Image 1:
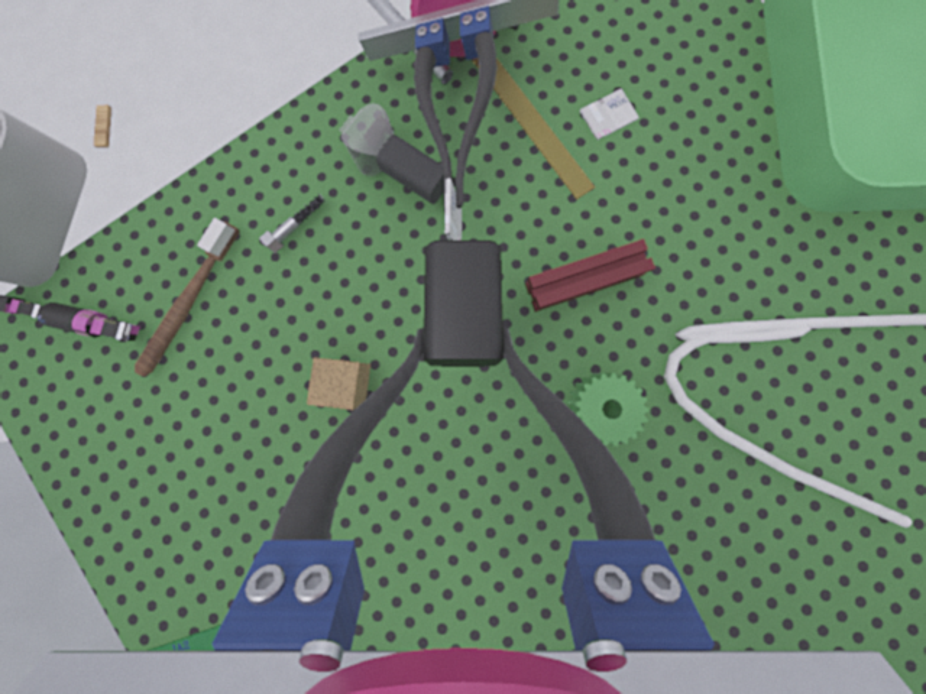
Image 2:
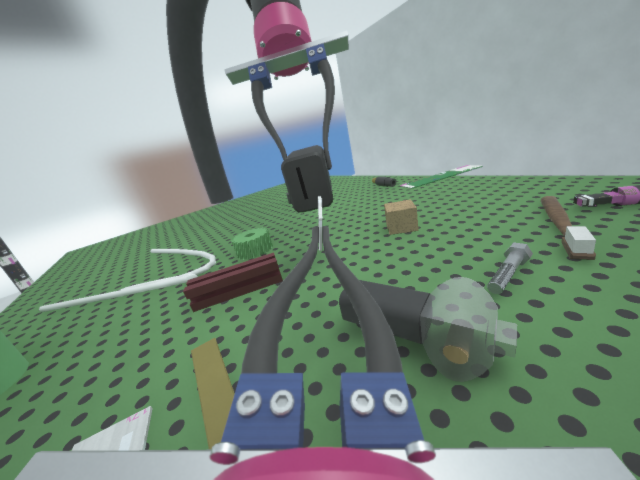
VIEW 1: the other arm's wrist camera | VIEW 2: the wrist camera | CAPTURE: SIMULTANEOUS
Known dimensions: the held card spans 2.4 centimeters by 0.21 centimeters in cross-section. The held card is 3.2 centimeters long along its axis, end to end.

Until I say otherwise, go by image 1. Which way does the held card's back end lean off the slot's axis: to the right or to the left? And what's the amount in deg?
0°
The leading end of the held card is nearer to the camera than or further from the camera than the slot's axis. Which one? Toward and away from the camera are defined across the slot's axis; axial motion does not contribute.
further
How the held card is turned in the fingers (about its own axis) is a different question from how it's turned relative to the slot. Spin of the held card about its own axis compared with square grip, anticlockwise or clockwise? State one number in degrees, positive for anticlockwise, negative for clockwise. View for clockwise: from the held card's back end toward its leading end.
0
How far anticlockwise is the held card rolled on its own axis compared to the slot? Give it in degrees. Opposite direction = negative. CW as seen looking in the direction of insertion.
-14
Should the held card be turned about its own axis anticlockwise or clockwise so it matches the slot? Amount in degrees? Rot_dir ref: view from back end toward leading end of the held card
anticlockwise, 14°
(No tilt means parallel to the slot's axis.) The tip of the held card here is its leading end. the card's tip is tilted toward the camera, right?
yes
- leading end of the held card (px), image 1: (453, 245)
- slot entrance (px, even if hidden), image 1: (471, 256)
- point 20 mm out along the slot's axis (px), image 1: (471, 215)
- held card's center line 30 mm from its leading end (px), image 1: (454, 196)
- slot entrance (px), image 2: (302, 183)
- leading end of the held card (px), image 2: (319, 211)
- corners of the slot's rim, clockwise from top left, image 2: (295, 167), (299, 166), (308, 198), (304, 199)
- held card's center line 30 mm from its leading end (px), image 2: (320, 233)
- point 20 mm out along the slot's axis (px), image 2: (300, 190)
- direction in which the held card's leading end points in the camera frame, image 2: [-0.02, -0.54, 0.84]
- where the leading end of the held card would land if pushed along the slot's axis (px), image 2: (320, 205)
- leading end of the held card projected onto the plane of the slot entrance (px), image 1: (453, 270)
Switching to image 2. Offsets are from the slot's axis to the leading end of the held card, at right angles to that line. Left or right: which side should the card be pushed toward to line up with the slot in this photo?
left
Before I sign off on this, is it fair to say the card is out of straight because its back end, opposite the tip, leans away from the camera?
Yes
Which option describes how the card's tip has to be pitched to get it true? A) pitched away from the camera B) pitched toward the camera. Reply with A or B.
A
